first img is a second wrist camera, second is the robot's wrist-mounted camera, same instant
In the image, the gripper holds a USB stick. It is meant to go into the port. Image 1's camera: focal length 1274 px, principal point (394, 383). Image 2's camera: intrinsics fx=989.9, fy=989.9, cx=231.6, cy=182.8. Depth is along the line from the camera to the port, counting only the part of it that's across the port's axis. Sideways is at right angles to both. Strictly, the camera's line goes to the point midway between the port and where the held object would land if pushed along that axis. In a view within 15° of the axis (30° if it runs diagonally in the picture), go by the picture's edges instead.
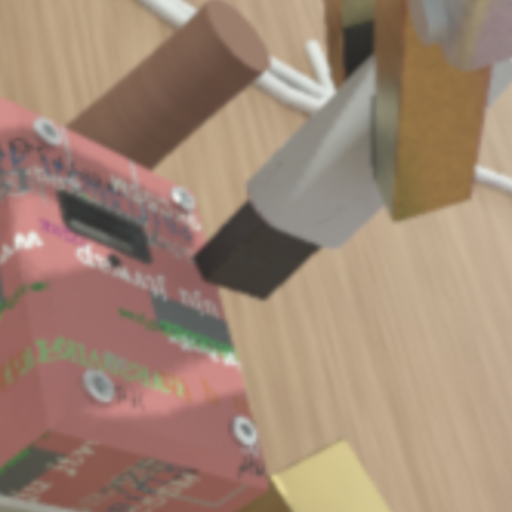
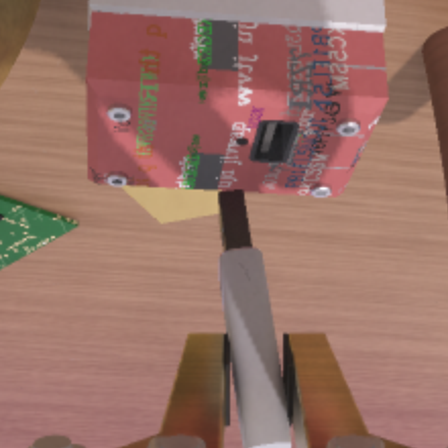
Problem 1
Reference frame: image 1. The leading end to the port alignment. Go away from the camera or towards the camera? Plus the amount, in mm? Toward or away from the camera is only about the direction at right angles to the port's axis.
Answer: 6.9 mm towards

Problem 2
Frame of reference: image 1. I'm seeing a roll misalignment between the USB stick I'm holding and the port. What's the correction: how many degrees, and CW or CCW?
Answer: 7° CW

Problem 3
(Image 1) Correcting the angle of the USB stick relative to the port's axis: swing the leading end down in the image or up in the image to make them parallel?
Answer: up

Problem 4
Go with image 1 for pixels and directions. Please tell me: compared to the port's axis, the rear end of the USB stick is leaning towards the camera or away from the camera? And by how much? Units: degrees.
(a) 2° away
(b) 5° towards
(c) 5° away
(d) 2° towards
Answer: c

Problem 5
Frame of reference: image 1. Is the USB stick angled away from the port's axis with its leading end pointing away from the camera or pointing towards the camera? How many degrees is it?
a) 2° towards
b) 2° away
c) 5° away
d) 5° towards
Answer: d
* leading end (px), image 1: (228, 280)
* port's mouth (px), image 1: (105, 227)
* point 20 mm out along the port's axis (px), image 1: (219, 132)
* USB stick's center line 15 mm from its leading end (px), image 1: (307, 202)
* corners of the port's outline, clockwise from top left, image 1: (61, 193), (140, 229), (147, 259), (68, 225)
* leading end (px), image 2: (230, 204)
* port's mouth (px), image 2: (273, 142)
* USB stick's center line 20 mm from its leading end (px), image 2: (246, 308)
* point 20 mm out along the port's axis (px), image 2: (275, 249)
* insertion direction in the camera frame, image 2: [0.00, -0.89, 0.47]
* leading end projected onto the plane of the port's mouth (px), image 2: (230, 181)
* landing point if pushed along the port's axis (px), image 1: (202, 299)
